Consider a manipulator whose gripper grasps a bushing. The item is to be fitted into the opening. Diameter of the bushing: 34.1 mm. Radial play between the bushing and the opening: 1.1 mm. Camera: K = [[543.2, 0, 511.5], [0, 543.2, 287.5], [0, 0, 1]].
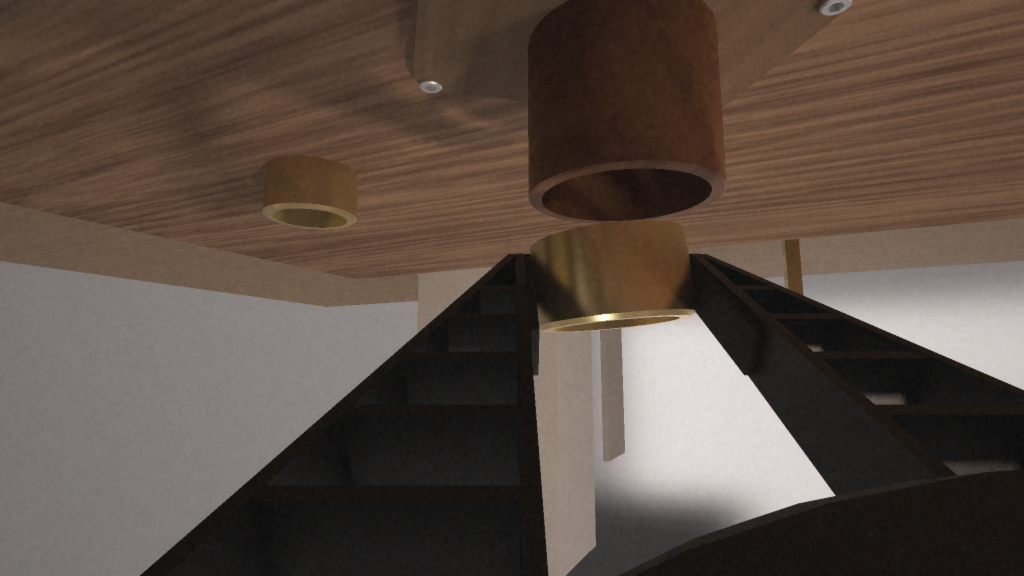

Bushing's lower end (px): (605, 241)
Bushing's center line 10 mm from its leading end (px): (610, 286)
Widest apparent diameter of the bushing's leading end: 156 px
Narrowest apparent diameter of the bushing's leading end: 33 px
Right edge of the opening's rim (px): (710, 193)
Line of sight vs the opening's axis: 72°
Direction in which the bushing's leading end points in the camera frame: [-0.09, -0.99, 0.15]

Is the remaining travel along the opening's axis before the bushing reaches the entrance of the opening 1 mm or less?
No
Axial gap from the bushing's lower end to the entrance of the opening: 0.89 cm
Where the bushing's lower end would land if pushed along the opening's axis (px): (604, 203)
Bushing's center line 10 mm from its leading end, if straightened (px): (607, 286)

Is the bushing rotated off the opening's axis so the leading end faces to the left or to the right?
Left

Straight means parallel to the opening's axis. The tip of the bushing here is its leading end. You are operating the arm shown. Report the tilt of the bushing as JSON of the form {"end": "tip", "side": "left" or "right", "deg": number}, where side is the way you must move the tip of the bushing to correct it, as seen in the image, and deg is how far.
{"end": "tip", "side": "right", "deg": 5}

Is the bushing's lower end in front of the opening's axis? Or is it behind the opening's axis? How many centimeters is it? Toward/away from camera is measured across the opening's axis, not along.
0.25 cm behind

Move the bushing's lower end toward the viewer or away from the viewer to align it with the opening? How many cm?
0.25 cm toward

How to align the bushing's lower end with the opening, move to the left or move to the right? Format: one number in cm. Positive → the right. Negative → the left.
0.43

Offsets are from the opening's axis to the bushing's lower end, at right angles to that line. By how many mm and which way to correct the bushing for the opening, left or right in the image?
4.3 mm right

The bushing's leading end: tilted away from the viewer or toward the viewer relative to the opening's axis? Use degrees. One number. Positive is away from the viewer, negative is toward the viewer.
-1
